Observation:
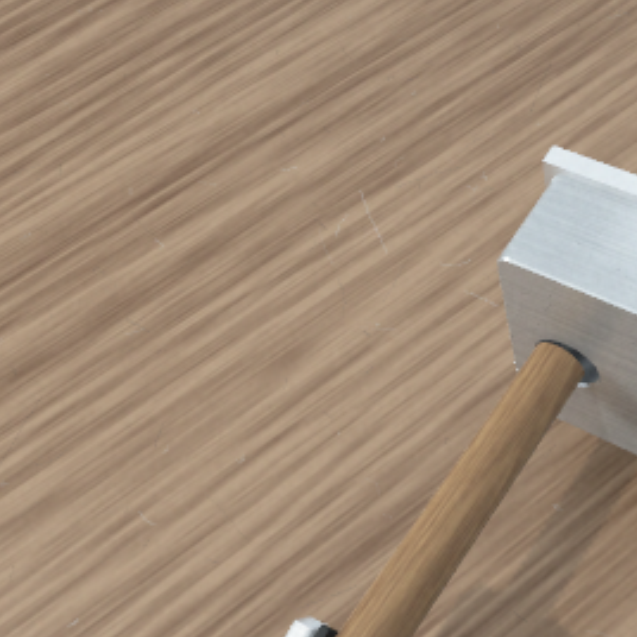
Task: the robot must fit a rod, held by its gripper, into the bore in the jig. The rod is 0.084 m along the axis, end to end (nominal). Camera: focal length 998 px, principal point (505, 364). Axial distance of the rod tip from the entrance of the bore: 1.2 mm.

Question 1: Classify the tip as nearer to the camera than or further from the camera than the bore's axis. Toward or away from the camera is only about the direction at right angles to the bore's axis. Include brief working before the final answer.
Tip at (560, 360), bore at (567, 364)
Gap along the axis ≈ 1.2 mm
Pushed straight in, it lands at (562, 356)
Its miss has a component of 3.8 px nearer to the camera
Scale that way ≈ 1.9 px/mm
Offset = 3.8 / 1.9 = 2.0 mm
So: nearer
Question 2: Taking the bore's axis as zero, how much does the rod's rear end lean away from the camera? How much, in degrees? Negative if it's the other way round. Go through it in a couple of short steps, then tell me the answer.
Tip at (560, 360)
50 mm back along its center line: (435, 545)
If it were straight, that would be at (443, 549)
The difference has a component of 0.7 px further from the camera
At about 1.09 px/mm, that's 0.7 / 1.09 = 0.6 mm
Its rear end leans asin(0.6 / 50) = 1° that way, so its tip points nearer to the camera
So: 1
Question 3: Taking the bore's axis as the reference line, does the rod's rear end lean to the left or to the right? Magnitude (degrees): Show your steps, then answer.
Tip at (560, 360)
50 mm back along its center line: (435, 545)
If it were straight, that would be at (443, 549)
The difference has a component of 8.3 px to the left
At about 4.89 px/mm, that's 8.3 / 4.89 = 1.7 mm
Its rear end leans asin(1.7 / 50) = 2° that way, so its tip points to the right
So: left, 2 degrees
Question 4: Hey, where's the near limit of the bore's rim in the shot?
(575, 351)
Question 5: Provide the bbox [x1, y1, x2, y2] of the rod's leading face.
[536, 342, 584, 379]
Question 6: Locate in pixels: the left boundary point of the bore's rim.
(537, 346)
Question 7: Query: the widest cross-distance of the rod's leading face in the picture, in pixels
56 px
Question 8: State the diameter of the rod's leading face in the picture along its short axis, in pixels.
23 px
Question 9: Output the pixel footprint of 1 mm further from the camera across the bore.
1.9
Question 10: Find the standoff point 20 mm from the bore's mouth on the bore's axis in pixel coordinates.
(523, 434)
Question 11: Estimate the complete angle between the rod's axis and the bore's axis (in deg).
2 degrees
